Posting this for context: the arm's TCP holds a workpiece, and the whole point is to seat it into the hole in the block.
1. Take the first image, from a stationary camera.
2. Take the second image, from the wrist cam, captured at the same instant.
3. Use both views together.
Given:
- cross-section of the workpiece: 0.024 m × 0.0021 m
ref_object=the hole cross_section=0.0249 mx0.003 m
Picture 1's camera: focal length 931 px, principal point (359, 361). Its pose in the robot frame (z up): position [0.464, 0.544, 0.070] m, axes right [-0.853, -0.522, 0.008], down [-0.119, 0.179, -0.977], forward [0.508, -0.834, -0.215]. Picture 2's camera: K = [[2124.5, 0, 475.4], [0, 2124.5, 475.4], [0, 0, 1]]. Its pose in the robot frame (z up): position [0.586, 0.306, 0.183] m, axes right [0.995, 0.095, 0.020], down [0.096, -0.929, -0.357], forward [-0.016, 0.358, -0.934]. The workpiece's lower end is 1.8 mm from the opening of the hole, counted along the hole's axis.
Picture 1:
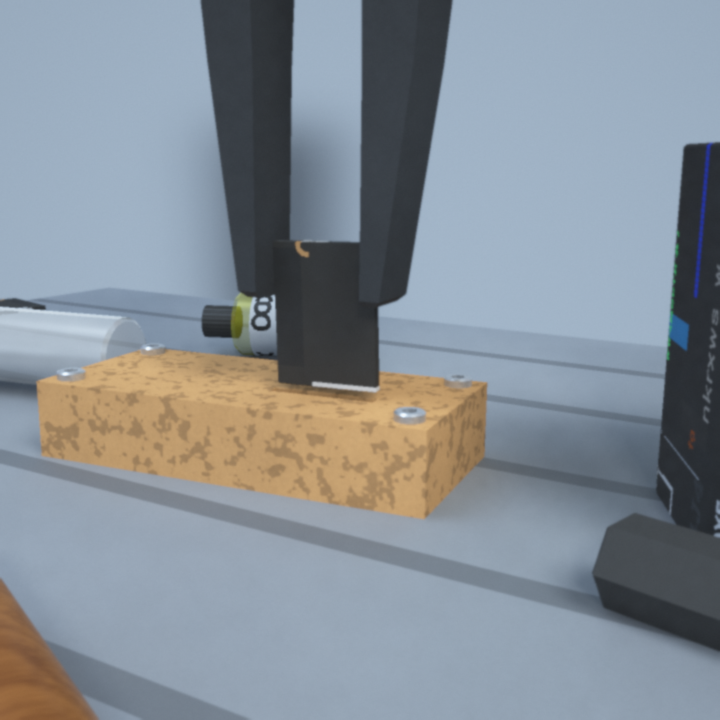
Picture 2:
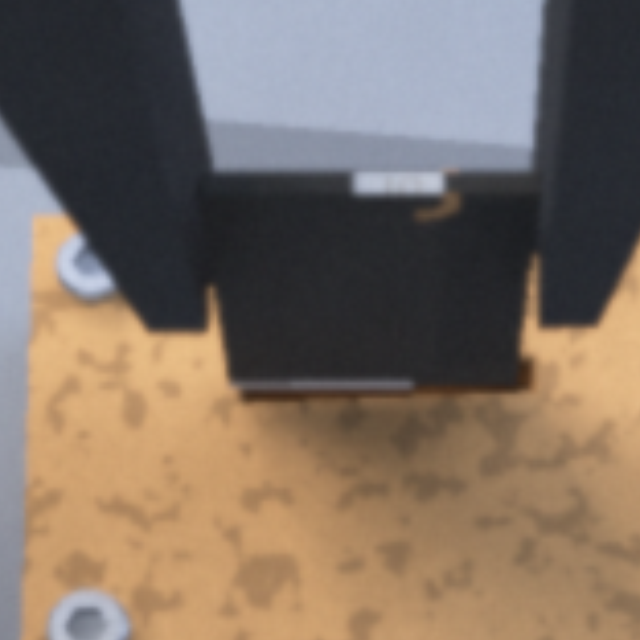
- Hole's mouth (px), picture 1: (322, 394)
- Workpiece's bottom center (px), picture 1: (328, 386)
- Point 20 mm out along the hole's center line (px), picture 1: (322, 305)
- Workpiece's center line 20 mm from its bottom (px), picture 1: (325, 297)
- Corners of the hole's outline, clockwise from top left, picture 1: (269, 390), (275, 387), (377, 398), (371, 402)
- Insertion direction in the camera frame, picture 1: [-0.01, 0.98, 0.21]
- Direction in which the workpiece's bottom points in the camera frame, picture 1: [0.02, 0.97, 0.23]
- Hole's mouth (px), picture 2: (387, 380)
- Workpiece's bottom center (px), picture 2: (372, 376)
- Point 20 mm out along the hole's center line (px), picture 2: (382, 274)
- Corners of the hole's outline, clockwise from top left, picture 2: (239, 369), (533, 358), (535, 390), (239, 402)
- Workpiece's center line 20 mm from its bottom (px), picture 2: (371, 263)
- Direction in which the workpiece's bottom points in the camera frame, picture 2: [-0.04, 0.38, 0.92]
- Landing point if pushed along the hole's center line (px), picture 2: (373, 384)
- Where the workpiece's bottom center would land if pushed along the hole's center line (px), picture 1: (328, 394)
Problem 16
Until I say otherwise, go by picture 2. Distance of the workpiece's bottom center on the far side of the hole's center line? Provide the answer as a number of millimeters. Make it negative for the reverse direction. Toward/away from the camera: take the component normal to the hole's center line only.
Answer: -0.4
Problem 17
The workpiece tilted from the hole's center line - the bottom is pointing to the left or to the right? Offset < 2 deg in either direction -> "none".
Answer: none
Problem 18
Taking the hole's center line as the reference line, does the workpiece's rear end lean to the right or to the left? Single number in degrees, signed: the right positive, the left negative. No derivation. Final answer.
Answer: 1
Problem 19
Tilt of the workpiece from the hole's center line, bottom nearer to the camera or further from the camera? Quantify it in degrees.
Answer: Nearer, 1 deg
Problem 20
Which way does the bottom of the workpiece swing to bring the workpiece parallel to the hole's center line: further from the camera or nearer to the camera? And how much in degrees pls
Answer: Further, 1 deg
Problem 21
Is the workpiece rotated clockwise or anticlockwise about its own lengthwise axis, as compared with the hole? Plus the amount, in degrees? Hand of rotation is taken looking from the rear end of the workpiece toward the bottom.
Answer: Clockwise, 2 deg
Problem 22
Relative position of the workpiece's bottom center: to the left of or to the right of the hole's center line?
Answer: Left
